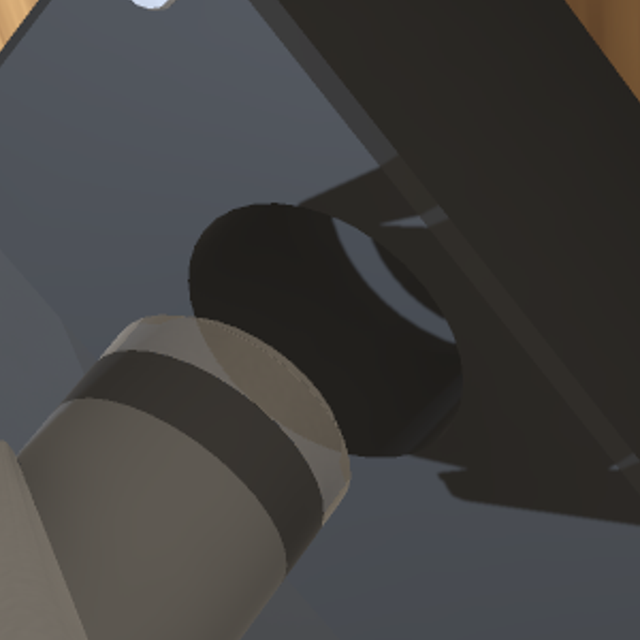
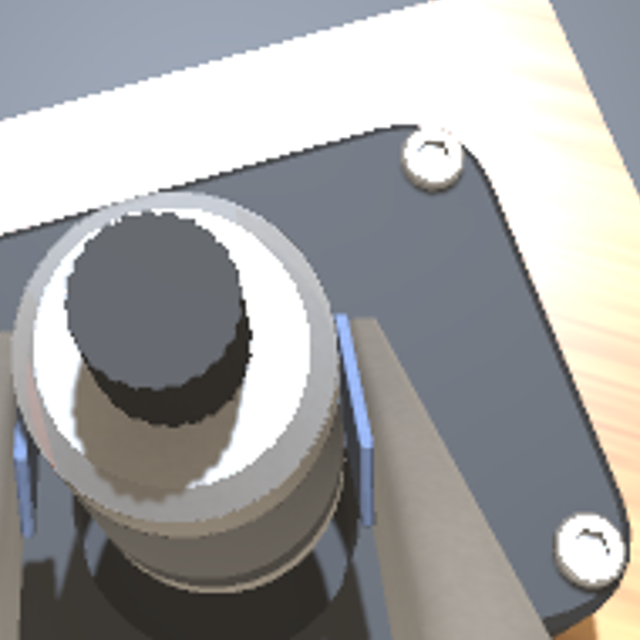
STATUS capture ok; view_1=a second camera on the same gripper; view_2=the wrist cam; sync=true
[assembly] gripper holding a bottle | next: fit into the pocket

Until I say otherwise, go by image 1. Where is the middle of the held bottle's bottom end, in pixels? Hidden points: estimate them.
[238, 405]

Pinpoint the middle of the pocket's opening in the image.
[316, 338]

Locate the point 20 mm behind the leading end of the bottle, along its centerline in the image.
[110, 567]

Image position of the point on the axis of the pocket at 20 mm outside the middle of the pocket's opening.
[185, 483]

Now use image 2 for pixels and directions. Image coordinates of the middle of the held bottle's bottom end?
[213, 456]

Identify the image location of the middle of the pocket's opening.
[214, 499]

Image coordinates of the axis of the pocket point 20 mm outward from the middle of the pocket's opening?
[214, 461]

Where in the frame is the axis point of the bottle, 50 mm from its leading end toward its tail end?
[159, 316]

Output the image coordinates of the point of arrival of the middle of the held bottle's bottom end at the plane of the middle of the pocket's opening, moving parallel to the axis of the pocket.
[213, 474]

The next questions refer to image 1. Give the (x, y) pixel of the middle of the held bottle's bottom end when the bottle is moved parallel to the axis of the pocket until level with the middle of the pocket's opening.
[297, 341]

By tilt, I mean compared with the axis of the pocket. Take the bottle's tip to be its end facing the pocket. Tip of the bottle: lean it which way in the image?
Right

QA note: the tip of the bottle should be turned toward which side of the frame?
Right

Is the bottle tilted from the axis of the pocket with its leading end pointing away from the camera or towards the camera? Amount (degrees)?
towards, 2 degrees

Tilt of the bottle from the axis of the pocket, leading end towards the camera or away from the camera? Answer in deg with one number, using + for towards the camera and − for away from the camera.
2

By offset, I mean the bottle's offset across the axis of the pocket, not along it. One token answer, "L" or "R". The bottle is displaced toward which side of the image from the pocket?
L

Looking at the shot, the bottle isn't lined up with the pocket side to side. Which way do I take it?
Right

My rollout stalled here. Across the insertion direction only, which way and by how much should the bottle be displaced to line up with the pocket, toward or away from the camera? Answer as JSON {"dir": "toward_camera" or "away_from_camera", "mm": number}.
{"dir": "toward_camera", "mm": 2.1}

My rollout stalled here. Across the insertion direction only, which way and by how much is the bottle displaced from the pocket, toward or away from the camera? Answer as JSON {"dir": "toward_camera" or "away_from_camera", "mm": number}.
{"dir": "away_from_camera", "mm": 2.1}

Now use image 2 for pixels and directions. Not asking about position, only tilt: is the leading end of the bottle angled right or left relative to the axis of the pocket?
right

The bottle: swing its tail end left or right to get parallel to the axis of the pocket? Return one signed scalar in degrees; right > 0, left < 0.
4
